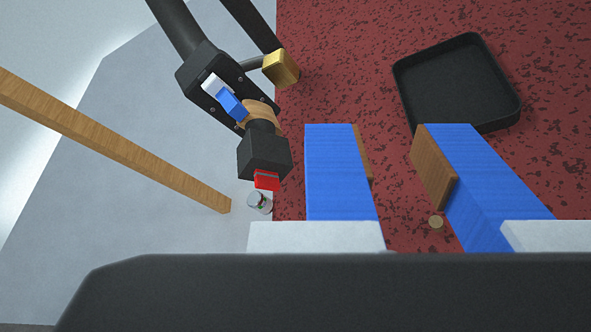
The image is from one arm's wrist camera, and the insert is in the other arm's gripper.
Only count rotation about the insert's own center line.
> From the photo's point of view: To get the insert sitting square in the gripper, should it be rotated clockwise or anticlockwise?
clockwise

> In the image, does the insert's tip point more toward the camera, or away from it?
toward

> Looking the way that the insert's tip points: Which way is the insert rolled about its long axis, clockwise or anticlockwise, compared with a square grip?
clockwise

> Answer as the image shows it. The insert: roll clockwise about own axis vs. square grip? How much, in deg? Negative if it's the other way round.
-26

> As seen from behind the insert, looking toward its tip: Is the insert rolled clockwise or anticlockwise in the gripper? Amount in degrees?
clockwise, 26°
